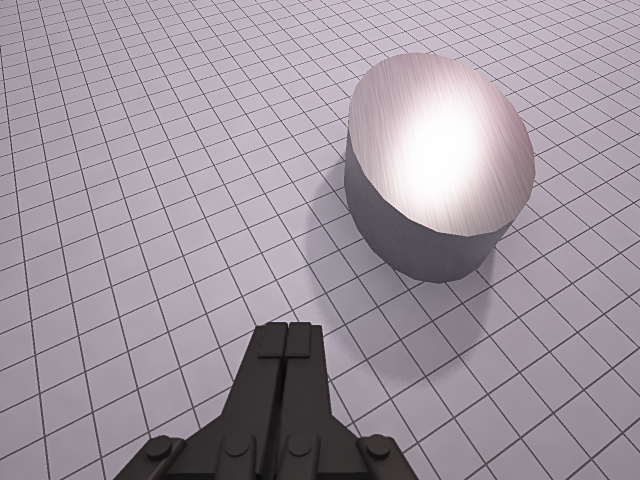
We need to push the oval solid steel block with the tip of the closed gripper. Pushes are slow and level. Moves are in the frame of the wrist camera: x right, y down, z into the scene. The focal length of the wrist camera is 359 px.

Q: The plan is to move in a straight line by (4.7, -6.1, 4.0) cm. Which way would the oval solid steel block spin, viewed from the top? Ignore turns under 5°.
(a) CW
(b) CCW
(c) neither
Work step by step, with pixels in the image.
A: The push goes from (289, 349) to (405, 181).
In the image, it goes mostly up.
The center of mass is at (426, 156). Projected to the push's height, it's at (431, 140).
The push's line passes through the center of mass.
Pushing up, through the center of mass, slides it with almost no turn.
Answer: c

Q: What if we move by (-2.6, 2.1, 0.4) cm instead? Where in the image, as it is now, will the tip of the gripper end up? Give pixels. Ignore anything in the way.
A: (213, 407)

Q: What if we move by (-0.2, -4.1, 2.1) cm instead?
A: (288, 226)

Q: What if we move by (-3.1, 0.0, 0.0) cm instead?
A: (193, 348)

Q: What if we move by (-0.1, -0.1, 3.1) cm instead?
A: (293, 325)

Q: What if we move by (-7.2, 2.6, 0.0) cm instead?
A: (67, 429)

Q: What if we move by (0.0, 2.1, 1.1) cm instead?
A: (292, 400)
